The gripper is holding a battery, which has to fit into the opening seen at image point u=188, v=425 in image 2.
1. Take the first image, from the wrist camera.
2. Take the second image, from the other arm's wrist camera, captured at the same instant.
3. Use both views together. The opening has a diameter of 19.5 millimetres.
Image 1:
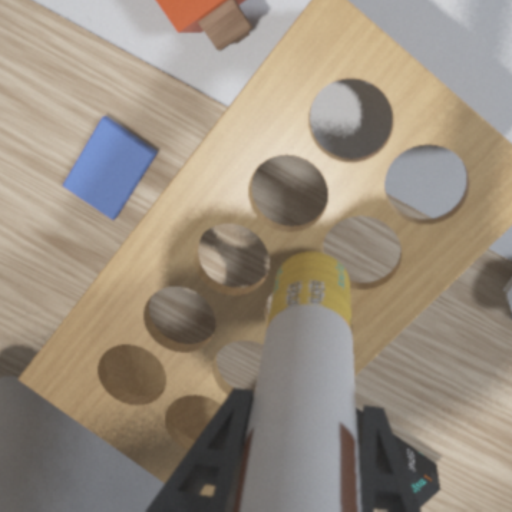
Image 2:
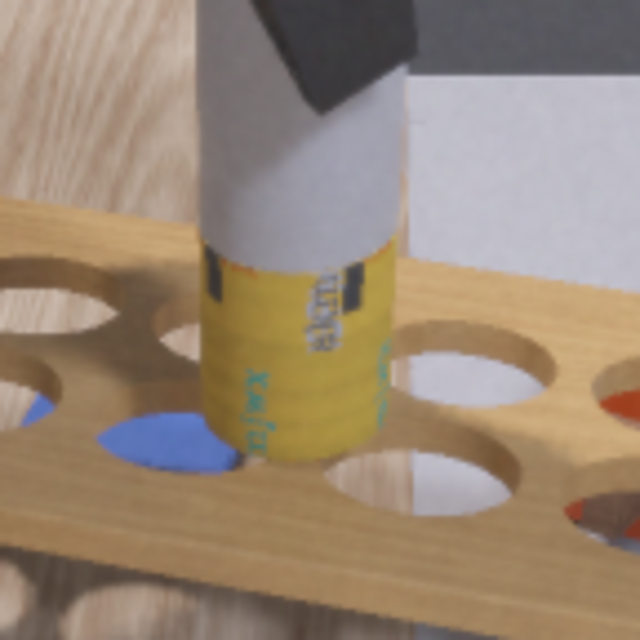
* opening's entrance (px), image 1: (302, 315)
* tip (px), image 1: (312, 282)
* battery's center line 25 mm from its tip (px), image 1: (307, 355)
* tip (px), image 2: (294, 409)
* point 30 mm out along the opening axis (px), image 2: (211, 123)
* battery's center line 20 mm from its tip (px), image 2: (297, 224)
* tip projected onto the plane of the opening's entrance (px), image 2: (293, 421)
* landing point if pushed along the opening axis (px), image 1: (313, 280)
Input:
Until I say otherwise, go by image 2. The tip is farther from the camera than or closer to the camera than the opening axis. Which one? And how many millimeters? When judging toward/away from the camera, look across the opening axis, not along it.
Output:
2.3 mm farther
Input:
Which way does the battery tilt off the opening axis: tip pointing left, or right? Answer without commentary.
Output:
right
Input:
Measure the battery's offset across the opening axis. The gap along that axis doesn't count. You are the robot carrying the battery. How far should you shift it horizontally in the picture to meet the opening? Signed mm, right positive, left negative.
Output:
-10.3 mm
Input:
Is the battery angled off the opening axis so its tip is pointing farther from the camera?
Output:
yes
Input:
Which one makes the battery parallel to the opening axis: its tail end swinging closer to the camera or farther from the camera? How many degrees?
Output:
7° farther
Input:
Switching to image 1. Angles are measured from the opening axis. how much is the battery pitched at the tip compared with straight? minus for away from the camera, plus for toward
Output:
+6°
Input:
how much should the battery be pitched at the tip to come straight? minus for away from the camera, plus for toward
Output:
-6°
